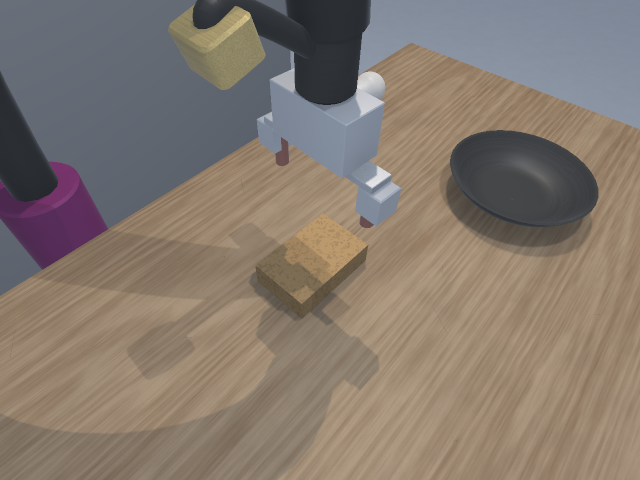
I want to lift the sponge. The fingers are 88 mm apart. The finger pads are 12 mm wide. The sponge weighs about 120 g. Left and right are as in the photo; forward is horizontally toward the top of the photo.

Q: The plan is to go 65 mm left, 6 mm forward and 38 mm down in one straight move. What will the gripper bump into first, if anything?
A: Nothing
